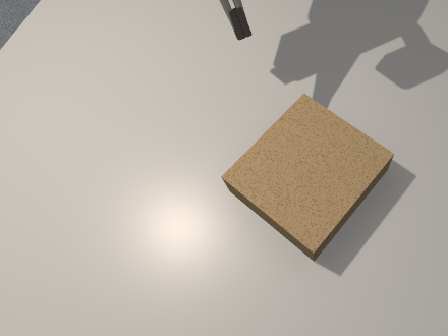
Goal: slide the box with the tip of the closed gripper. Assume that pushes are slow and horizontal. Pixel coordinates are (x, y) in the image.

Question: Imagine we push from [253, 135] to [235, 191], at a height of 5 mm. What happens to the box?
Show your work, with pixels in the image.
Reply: In the image, it goes mostly down.
The center of mass is at [308, 173]. Projected to the push's height, it's at [309, 179].
The push's line passes left of the center of mass.
Pushing down, left of the center of mass, turns it counterclockwise.
Answer: It slides, and turns counterclockwise by about 10° (seen from above).
